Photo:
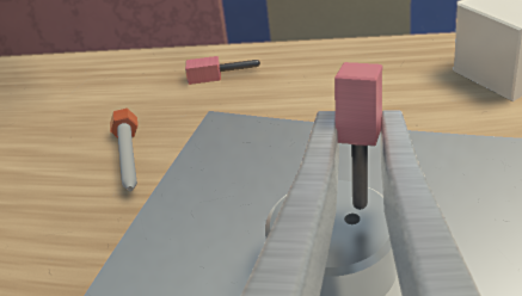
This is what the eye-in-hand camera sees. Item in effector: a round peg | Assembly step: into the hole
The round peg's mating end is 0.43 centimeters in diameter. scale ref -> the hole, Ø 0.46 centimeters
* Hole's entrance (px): (352, 218)
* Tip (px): (360, 208)
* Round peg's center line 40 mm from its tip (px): (359, 74)
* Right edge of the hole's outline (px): (360, 218)
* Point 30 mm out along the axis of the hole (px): (348, 135)
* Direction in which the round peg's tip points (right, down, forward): [0.01, 0.95, 0.32]
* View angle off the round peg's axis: 54 deg
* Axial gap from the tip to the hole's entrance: 5.5 mm
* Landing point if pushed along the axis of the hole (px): (360, 221)

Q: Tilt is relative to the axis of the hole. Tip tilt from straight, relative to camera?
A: 9° toward the camera.

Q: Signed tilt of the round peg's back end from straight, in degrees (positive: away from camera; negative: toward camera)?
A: +9°

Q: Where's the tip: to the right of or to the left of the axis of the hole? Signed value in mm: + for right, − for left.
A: 2.3

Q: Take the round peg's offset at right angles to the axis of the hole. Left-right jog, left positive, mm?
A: 2.3 mm

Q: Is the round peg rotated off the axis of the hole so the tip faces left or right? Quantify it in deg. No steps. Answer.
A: Left, 1 deg

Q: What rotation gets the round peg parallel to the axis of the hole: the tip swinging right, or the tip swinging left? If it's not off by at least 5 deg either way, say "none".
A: none
